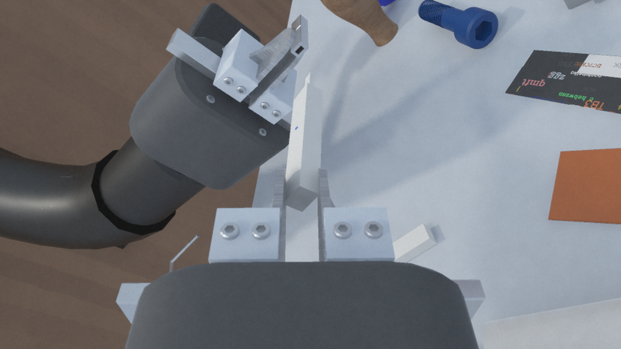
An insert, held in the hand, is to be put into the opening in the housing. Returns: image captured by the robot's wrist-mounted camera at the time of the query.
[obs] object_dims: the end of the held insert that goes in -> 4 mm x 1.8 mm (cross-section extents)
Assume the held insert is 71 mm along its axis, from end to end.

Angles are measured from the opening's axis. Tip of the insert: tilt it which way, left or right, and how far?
3° to the left

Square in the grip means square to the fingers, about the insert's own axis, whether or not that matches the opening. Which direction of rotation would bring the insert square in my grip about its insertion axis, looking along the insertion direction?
Counterclockwise

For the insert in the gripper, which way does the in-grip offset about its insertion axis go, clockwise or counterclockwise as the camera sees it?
clockwise

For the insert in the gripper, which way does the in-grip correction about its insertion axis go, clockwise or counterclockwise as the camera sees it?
counterclockwise

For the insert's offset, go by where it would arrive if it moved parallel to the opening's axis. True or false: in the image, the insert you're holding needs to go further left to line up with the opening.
True

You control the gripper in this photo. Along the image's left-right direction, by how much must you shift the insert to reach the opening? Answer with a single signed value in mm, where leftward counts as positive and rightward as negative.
+4.4 mm

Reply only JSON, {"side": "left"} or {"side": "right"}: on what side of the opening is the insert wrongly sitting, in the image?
{"side": "right"}
